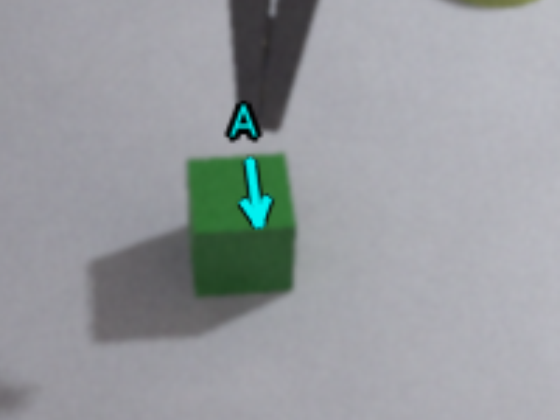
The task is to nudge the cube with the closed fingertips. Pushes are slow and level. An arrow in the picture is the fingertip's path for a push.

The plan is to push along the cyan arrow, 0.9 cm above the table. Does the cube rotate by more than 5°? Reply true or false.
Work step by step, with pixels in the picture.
The push goes from [250, 161] to [258, 223].
In the picture, it goes mostly down.
The center of mass is at [240, 225]. Projected to the push's height, it's at [239, 241].
The push's line passes right of the center of mass.
Pushing down, right of the center of mass, turns it clockwise.
Answer: true
